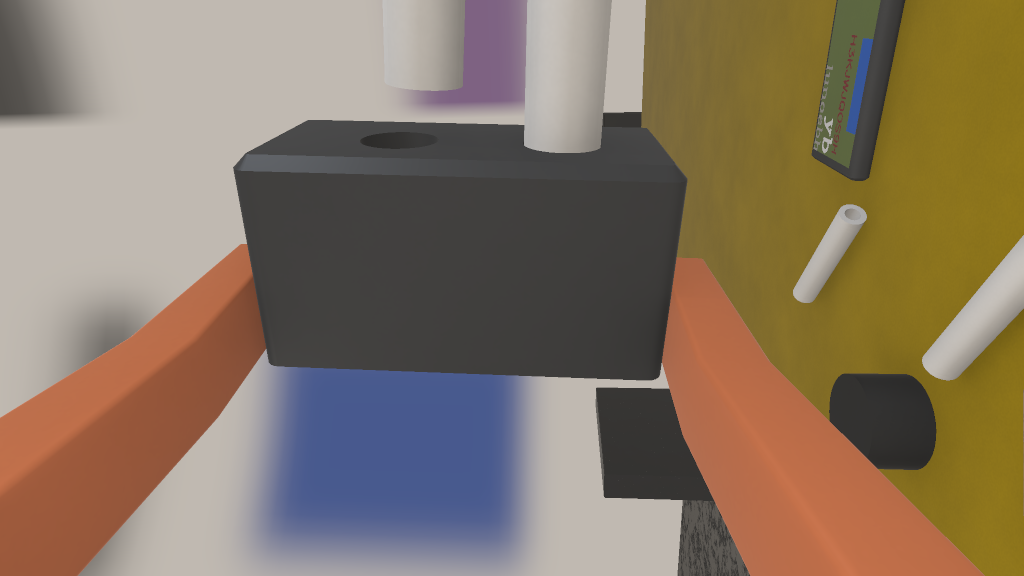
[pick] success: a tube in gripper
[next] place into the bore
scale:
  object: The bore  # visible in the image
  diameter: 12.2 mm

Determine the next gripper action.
Tilt the tube's rear end 3° left, pivoting on its tip. Shift the tube 4.2 mm left and 1.3 mm toward the camera. Then guide it straight in.

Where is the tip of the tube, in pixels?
(424, 83)

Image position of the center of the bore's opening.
(399, 139)

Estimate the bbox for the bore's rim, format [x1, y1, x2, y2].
[360, 132, 438, 148]

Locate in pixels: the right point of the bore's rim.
(438, 139)

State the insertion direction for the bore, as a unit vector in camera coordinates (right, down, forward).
[-0.02, 0.90, 0.43]

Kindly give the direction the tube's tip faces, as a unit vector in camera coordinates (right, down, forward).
[-0.07, 0.89, 0.45]

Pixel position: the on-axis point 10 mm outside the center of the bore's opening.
(395, 72)

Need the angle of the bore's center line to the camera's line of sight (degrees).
78°

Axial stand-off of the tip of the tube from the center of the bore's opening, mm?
8.3 mm

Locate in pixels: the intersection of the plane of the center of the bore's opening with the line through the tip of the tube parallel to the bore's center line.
(426, 137)

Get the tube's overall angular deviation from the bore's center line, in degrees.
3°
